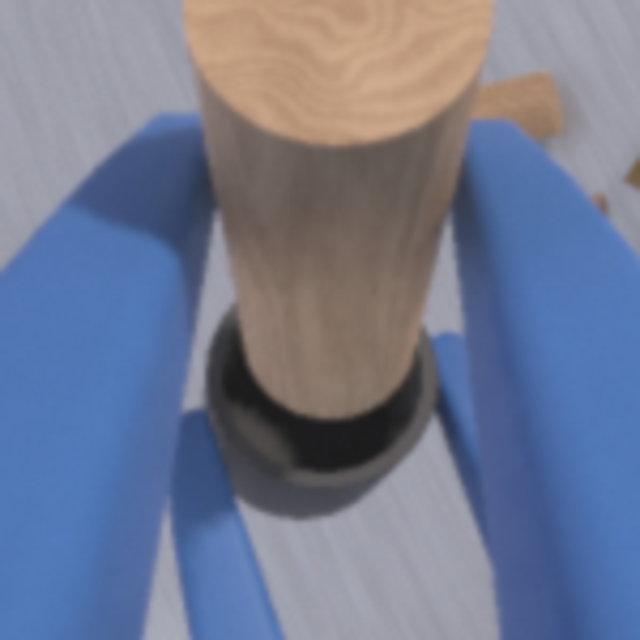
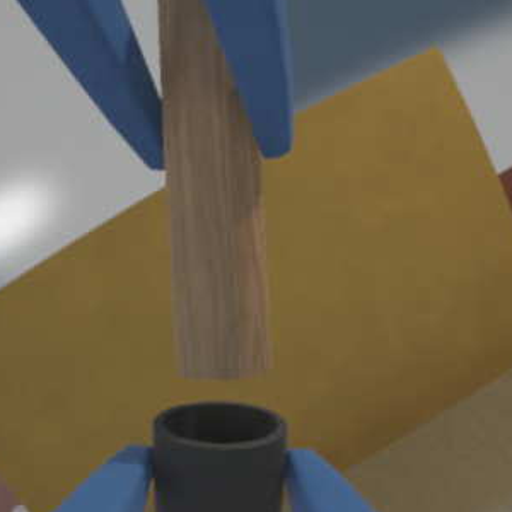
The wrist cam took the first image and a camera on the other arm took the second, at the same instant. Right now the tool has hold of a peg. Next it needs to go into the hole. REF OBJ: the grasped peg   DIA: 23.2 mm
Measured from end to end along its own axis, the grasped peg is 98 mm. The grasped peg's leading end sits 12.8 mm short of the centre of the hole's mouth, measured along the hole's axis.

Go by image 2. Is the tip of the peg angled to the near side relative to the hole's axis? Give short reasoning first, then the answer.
If it were straight, the peg would be seen about 75° from end-on
It's seen about 78° from end-on
Its back end leans 78 - 75 = 3° to the far side, so its tip points to the near side
So: Yes
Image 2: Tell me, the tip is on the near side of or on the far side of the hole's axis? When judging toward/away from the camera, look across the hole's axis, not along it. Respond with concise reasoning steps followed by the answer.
Image 2: tip at [224, 369], hole at [220, 421]
Image 1: tip at [330, 336], hole at [323, 375]
Let g be the gap along the axis, d the offset away from image 2's camera, and s the offset to the right in image 2
s ≈ 0.7 mm
In image 2 it looks 13.0 mm out along the axis: 0.94 g + 0.34 d = 13.0
In image 1 it looks -1.4 mm across the axis (right is positive): -0.68 d + 0.74 s = -1.4
Solving: g = 12.8 mm, d = 2.8 mm
So: Far side
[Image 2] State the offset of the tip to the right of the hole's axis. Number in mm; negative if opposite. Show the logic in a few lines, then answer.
Tip at [224, 369], hole at [220, 421]
Gap along the axis ≈ 12.8 mm
Pushed straight in, it lands at [223, 417]
Its miss has a component of 2.9 px right
Scale that way ≈ 3.97 px/mm
Offset = 2.9 / 3.97 = 0.7 mm
So: 0.7
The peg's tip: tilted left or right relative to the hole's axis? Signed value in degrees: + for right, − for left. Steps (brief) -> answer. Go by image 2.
Tip at [224, 369]
50 mm back along its center line: [212, 166]
If it were straight, that would be at [228, 164]
The difference has a component of 16.3 px left
At about 4.17 px/mm, that's 16.3 / 4.17 = 3.9 mm
Its back end leans asin(3.9 / 50) = 4° that way, so its tip points right
So: 4
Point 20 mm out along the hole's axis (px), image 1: [337, 345]
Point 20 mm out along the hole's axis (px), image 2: [221, 343]
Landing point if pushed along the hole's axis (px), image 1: [321, 356]
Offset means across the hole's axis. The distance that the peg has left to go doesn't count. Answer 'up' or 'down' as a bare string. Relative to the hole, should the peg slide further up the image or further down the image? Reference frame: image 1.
down
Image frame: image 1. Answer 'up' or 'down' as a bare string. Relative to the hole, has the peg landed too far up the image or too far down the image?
up
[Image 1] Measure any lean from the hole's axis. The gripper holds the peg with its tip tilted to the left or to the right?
The tip is tilted to the right.
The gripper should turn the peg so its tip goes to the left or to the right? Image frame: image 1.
So the tip goes to the left.
